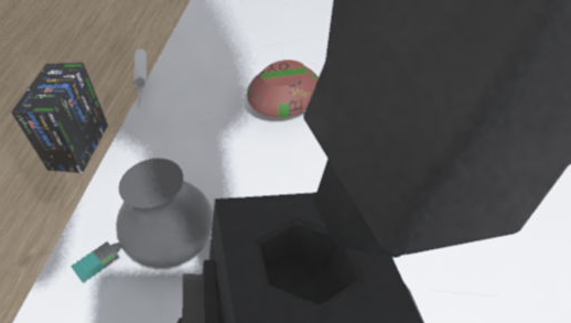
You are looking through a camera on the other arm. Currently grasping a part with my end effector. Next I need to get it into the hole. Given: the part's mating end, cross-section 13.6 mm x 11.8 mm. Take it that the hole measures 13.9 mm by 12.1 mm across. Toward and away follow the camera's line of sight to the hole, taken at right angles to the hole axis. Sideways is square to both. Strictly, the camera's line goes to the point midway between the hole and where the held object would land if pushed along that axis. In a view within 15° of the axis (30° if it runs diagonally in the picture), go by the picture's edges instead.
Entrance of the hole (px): (308, 259)
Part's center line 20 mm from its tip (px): (456, 52)
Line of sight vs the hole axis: 38°
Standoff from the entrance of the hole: 0.0084 m
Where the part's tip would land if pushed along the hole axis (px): (345, 255)
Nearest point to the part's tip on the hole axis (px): (326, 220)
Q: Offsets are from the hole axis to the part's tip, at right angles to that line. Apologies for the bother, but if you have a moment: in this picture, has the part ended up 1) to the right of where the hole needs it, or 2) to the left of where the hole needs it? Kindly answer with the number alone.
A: 1
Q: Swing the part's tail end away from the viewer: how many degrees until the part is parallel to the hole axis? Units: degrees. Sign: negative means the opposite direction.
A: 2
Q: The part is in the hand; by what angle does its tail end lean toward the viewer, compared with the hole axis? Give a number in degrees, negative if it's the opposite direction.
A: 2
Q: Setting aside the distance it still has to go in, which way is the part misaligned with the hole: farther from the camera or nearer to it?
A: Farther
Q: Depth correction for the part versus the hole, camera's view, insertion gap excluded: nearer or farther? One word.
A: nearer
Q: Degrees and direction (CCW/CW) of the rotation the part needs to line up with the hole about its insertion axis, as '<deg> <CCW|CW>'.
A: 7 CW
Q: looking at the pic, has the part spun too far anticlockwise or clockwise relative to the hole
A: anticlockwise
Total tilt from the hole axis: 3°
